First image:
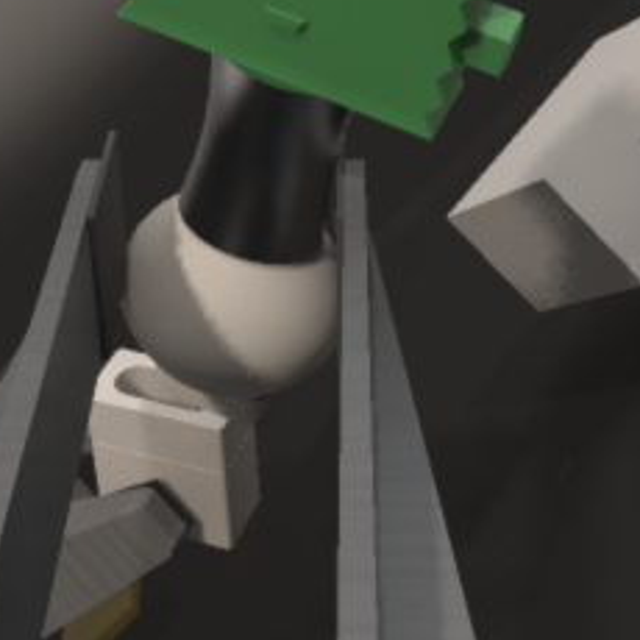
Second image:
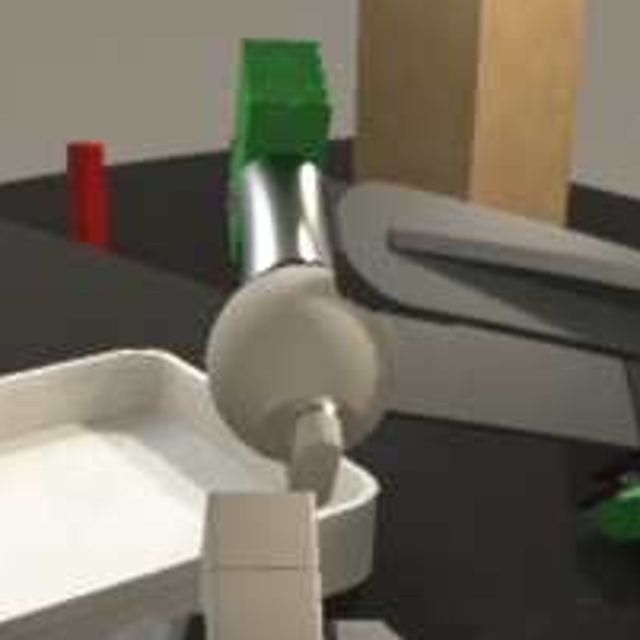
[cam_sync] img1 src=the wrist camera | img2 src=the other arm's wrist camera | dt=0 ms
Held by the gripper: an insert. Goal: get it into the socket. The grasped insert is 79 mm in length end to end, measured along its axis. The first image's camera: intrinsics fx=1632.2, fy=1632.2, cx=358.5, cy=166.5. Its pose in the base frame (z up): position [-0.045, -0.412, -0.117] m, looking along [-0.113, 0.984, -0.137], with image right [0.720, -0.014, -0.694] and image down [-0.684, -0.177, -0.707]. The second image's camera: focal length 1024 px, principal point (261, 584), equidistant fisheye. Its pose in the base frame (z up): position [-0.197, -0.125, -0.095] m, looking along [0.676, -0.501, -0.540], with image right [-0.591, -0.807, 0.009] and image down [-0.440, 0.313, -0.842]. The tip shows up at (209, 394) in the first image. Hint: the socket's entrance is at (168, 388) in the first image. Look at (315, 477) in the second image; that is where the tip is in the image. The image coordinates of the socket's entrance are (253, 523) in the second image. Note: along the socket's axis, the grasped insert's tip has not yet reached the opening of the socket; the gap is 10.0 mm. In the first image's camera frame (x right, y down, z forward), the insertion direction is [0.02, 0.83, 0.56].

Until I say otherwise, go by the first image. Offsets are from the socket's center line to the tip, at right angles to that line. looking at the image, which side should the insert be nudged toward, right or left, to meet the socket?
left
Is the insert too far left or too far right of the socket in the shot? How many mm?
Right, 6 mm
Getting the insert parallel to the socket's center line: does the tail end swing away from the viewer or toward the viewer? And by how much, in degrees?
6.3° away
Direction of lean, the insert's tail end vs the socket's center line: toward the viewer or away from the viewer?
toward
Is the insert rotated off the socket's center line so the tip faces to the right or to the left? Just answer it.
left
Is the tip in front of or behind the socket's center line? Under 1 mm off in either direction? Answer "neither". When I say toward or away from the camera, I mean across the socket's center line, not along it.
in front
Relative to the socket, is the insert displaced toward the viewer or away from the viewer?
Toward the viewer
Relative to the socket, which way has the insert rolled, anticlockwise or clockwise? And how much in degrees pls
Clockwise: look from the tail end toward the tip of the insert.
0.5° anticlockwise
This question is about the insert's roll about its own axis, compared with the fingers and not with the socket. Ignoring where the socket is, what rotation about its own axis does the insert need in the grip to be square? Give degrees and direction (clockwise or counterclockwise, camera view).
19.8° counterclockwise
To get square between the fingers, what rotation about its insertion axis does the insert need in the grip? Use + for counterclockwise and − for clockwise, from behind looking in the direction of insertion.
19.8°
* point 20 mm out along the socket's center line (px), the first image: (156, 278)
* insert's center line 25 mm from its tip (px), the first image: (242, 257)
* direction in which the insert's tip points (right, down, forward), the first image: [-0.22, 0.77, 0.60]
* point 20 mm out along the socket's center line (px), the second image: (247, 368)
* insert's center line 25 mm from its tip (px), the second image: (297, 336)
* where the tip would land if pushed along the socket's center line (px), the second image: (319, 551)
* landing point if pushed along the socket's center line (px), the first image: (214, 449)
